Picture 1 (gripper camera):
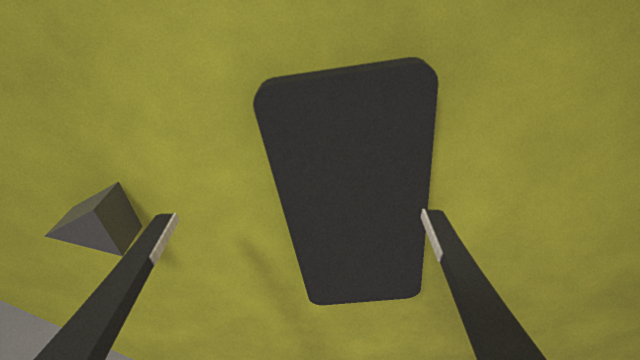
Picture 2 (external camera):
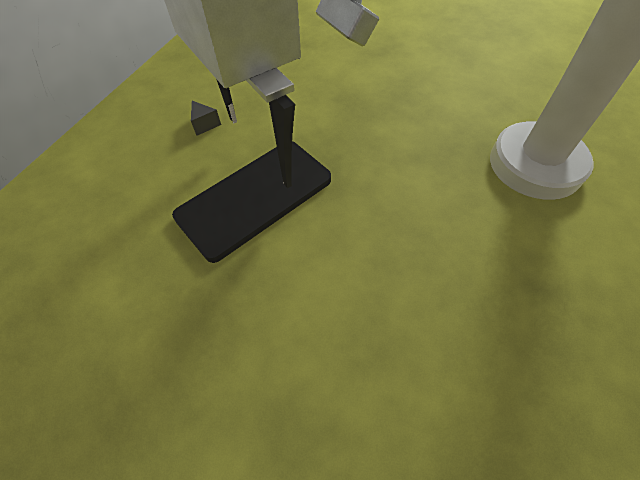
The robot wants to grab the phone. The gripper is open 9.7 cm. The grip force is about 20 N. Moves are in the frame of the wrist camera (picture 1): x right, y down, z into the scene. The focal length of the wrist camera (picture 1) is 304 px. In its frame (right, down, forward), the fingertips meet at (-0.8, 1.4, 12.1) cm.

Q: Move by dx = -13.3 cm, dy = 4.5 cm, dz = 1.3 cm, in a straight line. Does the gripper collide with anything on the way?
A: No.

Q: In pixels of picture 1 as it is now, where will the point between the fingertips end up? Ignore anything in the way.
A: (1, 313)
